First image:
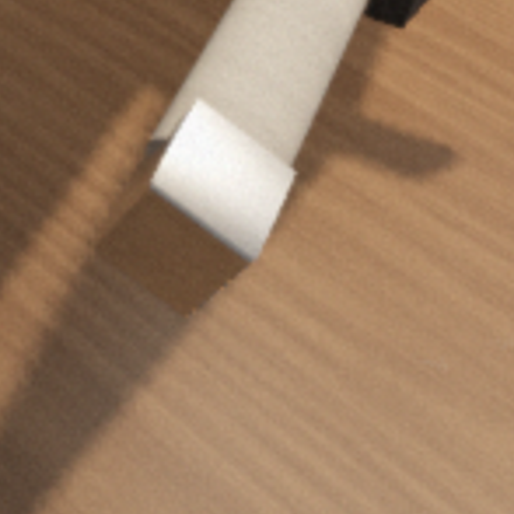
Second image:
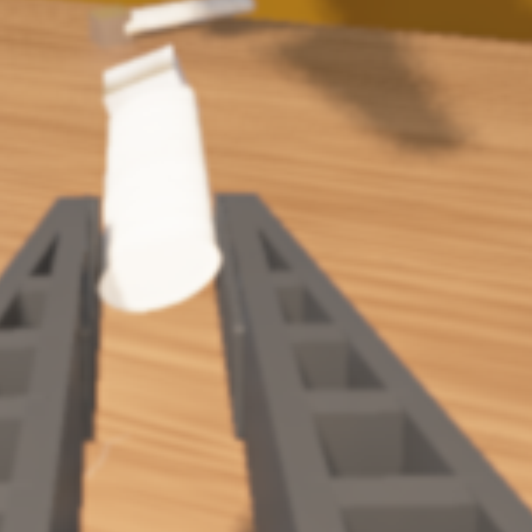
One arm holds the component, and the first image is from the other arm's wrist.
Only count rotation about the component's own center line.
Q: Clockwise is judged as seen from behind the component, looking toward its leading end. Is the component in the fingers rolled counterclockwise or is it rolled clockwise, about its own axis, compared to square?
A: Counterclockwise

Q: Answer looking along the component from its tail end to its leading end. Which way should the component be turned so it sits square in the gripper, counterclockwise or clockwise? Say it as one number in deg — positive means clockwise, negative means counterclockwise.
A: 21

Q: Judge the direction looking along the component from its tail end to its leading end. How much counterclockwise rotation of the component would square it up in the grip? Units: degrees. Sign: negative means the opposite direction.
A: -21

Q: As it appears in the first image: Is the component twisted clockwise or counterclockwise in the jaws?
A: Clockwise
